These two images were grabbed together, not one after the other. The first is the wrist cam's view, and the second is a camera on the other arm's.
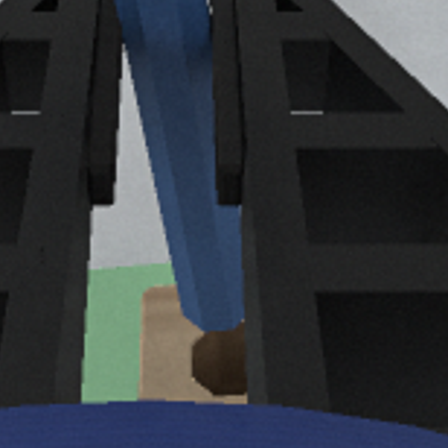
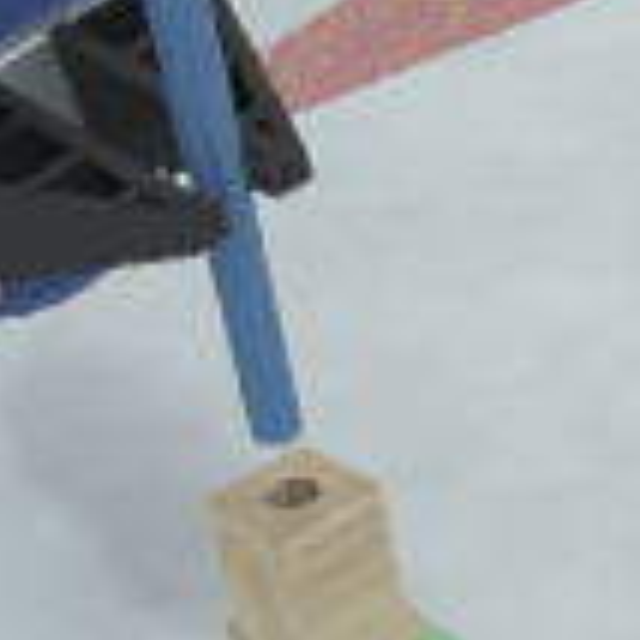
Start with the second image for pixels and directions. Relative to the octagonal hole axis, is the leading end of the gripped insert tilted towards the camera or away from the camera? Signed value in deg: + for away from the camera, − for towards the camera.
0
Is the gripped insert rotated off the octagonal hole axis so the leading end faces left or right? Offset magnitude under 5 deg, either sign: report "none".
none
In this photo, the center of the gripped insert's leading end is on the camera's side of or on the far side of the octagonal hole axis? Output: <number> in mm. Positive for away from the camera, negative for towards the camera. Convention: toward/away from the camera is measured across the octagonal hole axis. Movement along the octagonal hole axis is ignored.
0.2
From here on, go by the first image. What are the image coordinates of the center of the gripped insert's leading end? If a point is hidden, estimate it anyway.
(218, 300)
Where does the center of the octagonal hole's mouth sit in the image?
(230, 357)
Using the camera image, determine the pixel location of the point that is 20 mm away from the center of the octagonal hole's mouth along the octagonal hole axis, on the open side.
(206, 228)
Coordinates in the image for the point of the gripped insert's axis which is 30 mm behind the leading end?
(176, 76)
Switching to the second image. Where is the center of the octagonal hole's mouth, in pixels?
(291, 492)
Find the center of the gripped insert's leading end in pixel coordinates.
(278, 433)
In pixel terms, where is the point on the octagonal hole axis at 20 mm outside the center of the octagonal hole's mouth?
(262, 366)
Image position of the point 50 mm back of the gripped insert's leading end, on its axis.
(194, 74)
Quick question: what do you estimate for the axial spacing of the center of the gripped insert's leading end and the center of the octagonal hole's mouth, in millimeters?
9.5 mm
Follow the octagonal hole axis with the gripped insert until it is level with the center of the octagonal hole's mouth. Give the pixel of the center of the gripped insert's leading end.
(291, 491)
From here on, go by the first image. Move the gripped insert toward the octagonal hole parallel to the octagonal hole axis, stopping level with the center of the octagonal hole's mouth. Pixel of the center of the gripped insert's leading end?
(229, 358)
